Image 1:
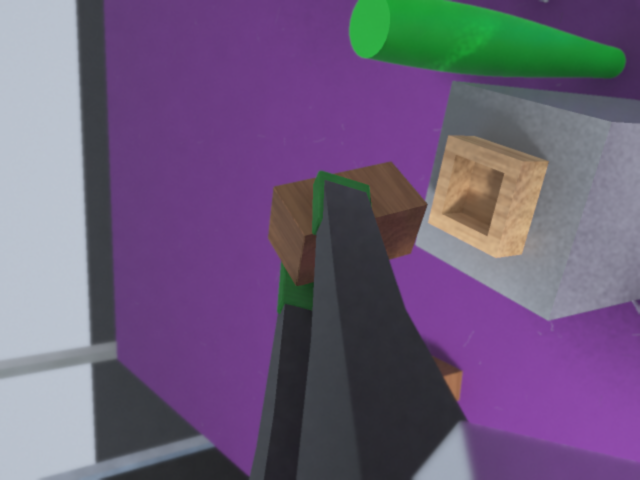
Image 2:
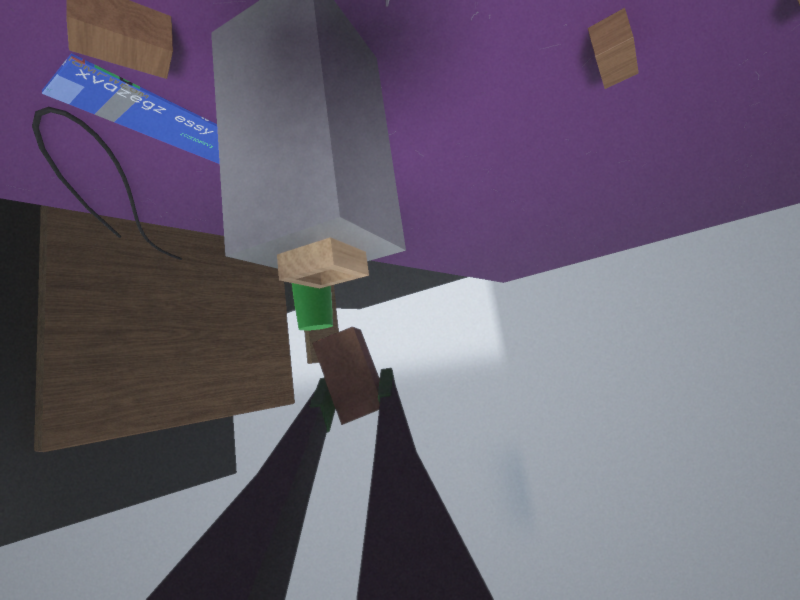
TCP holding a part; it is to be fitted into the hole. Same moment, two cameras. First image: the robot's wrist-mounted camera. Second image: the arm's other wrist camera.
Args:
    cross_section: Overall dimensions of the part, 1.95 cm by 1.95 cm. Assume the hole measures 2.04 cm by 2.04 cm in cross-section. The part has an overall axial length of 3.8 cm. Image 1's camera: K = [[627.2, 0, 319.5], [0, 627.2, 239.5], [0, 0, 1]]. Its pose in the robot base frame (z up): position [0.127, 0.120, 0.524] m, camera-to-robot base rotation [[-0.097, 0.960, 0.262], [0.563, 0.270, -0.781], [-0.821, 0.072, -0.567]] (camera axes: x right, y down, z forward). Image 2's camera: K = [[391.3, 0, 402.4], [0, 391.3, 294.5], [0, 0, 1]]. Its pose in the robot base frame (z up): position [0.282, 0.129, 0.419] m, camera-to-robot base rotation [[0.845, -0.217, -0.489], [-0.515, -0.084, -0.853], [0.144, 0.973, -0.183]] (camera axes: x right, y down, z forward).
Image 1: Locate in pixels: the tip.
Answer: [401, 207]
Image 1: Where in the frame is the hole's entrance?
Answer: [471, 194]
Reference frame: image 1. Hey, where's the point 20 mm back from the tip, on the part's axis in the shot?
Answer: [342, 222]
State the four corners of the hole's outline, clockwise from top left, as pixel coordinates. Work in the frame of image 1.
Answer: [455, 154], [504, 173], [487, 236], [441, 213]
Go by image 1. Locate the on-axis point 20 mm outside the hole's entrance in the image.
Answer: [425, 196]
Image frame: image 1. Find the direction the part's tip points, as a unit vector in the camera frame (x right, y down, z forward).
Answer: [0.89, -0.23, 0.40]
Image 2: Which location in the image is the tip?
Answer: [337, 335]
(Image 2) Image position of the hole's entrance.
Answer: [325, 277]
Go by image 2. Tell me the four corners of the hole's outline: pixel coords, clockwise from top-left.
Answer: [295, 279], [330, 269], [355, 276], [321, 285]
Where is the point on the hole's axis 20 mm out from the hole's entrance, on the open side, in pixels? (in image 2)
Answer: [330, 318]
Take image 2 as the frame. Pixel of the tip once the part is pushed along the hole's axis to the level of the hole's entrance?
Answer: [330, 276]
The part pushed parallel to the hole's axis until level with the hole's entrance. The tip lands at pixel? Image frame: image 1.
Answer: [469, 203]
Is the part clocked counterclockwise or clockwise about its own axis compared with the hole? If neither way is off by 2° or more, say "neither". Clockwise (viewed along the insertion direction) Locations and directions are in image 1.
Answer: Clockwise
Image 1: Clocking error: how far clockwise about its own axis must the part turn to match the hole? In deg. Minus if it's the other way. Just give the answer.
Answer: -20
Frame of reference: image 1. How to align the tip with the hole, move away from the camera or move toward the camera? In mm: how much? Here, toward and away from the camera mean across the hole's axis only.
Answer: 1.0 mm toward
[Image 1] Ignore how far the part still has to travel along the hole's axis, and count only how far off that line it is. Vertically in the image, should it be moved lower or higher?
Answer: Higher
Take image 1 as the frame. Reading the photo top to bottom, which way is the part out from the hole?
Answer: Toward the bottom
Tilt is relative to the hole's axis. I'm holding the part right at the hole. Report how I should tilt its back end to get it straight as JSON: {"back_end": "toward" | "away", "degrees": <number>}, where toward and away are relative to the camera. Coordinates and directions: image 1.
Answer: {"back_end": "toward", "degrees": 10}
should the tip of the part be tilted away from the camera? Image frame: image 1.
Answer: yes
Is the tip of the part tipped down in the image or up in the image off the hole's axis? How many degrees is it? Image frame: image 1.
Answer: 9° up
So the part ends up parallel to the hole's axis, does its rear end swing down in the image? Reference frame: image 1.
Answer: No
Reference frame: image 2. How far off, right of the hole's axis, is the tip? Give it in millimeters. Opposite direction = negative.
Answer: 2.4
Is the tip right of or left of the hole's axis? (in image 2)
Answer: Right
